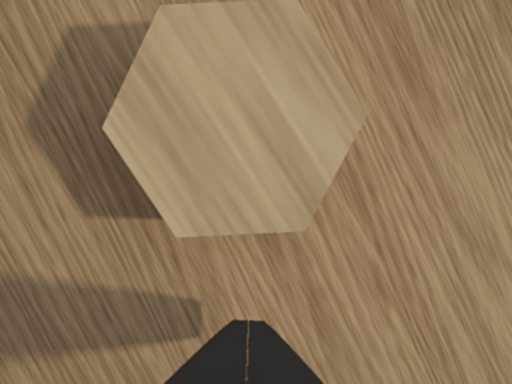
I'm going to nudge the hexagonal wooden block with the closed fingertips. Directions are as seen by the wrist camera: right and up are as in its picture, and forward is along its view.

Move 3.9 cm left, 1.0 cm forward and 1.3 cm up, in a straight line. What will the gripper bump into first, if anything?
Nothing

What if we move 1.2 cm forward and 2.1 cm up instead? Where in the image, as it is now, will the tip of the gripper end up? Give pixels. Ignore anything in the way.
(248, 272)

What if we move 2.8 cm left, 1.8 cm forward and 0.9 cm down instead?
(177, 346)
